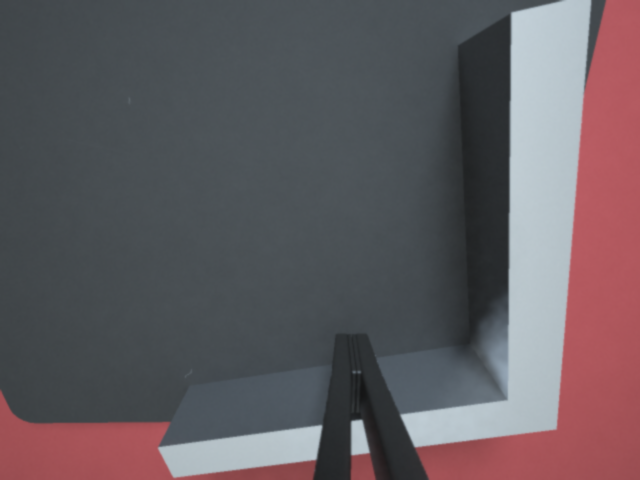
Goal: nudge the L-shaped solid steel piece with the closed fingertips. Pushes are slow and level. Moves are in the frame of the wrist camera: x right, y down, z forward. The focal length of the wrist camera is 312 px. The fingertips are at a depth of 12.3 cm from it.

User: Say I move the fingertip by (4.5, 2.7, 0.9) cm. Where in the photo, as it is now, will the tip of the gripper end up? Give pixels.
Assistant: (454, 408)

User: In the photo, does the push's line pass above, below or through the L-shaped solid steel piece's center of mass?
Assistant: Below it

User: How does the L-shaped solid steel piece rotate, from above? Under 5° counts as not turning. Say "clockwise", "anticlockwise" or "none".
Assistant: anticlockwise
